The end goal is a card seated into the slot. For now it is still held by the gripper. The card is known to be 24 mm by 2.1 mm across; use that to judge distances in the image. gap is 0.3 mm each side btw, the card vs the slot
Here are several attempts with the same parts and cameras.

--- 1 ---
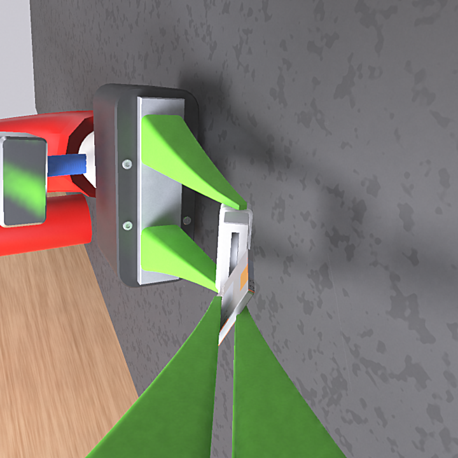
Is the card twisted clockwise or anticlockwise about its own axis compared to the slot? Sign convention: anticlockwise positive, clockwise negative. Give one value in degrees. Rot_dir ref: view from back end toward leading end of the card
-27

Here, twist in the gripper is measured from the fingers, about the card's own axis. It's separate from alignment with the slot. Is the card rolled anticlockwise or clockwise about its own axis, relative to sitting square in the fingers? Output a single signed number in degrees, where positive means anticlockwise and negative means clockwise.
-27

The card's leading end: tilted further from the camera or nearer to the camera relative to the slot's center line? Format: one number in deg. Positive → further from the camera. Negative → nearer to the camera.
0
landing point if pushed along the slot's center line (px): [232, 272]
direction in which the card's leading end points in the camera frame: [0.04, -0.31, 0.95]

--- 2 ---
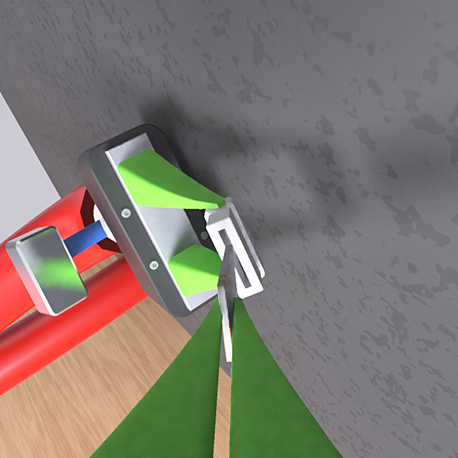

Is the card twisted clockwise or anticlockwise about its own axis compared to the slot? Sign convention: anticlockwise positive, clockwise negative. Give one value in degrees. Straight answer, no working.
-17

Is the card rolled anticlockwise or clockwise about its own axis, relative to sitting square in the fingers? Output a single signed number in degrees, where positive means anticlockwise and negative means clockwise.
10

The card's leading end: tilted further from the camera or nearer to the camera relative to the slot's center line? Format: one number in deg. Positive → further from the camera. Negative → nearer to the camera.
0
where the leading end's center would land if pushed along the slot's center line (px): [232, 267]
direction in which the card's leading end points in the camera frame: [0.07, -0.32, 0.95]
